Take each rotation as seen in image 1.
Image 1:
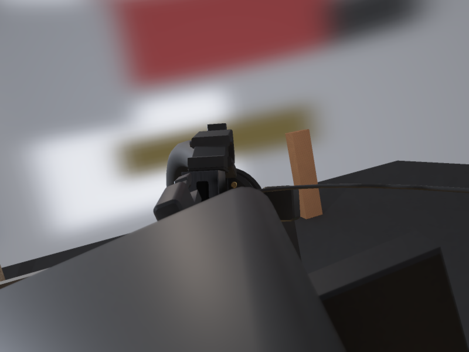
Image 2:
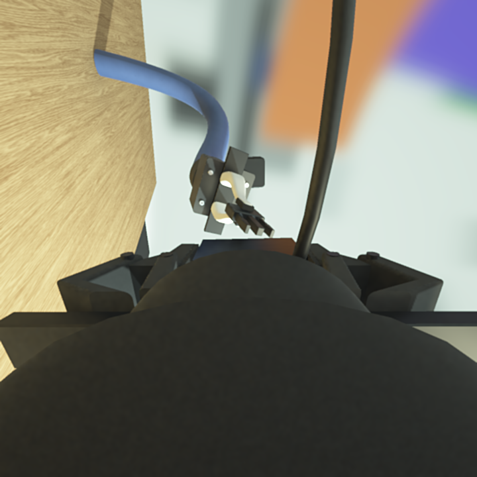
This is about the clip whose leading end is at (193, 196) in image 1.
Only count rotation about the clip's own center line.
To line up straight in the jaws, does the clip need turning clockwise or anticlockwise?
anticlockwise
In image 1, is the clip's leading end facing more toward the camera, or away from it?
away
